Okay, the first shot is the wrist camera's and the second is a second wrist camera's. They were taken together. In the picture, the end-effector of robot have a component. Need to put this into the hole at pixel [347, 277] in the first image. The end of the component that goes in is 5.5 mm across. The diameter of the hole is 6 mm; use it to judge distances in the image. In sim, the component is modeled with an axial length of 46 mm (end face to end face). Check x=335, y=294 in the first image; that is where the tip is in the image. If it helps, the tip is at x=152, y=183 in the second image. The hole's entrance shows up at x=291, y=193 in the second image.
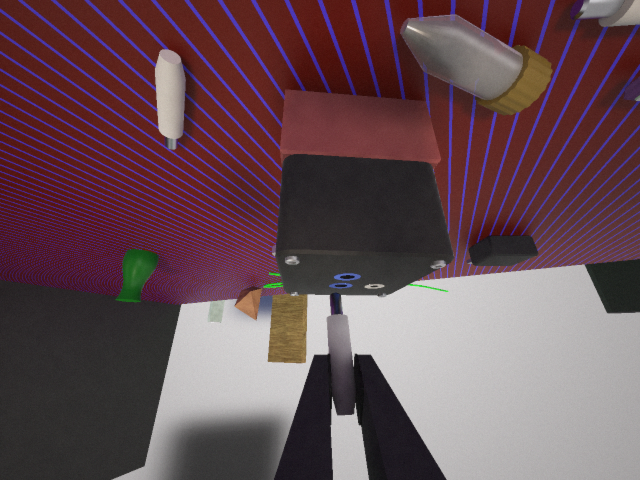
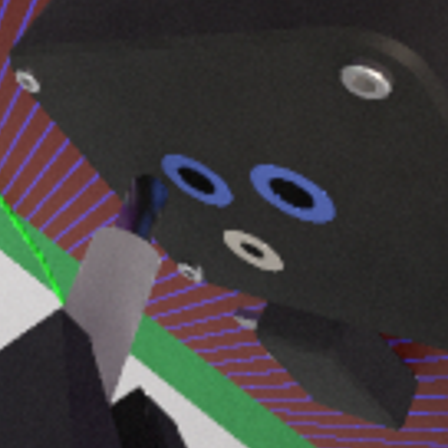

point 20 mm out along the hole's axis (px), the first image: x=349, y=330
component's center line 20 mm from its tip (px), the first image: x=339, y=338
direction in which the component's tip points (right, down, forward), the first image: [-0.05, -0.82, 0.57]
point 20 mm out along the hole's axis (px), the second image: x=221, y=333
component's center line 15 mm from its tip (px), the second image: x=116, y=274
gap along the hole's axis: 2.9 mm
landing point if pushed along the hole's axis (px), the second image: x=161, y=167
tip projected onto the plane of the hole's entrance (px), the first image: x=335, y=288
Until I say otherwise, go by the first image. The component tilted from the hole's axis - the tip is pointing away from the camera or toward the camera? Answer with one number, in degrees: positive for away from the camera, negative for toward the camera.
+11
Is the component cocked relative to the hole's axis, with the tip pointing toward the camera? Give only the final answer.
no
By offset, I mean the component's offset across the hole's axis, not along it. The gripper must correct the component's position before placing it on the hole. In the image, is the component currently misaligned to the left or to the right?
To the left
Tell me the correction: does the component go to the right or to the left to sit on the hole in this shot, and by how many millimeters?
To the right, 5.5 millimeters
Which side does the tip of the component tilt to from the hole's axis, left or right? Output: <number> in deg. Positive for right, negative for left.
-4
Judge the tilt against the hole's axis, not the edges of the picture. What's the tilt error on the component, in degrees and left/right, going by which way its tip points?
4° left
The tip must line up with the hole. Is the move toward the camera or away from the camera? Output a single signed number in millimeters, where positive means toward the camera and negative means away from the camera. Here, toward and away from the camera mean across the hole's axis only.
+20.6
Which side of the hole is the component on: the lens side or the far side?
the far side
